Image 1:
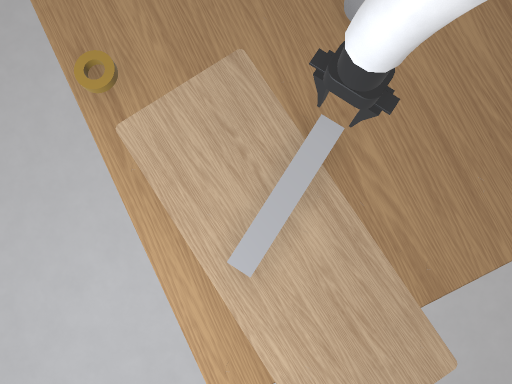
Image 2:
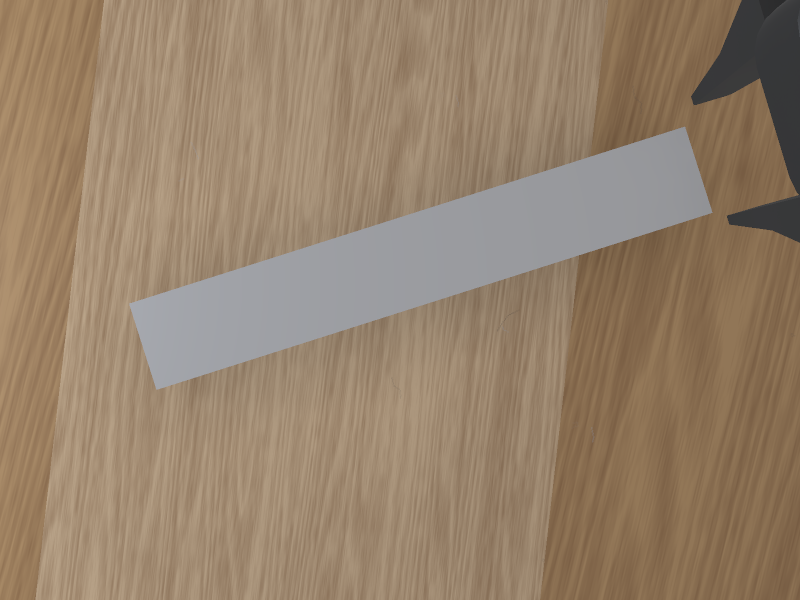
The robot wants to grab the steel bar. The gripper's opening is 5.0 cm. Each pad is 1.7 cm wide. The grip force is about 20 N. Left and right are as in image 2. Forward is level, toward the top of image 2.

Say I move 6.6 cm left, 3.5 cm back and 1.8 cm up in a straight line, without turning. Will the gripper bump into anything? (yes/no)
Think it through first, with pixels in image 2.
Path of the gripper's tip: (728, 155) to (584, 233)
Height above the table: 3.3 cm to 5.2 cm
Nothing is in the way.
Answer: no
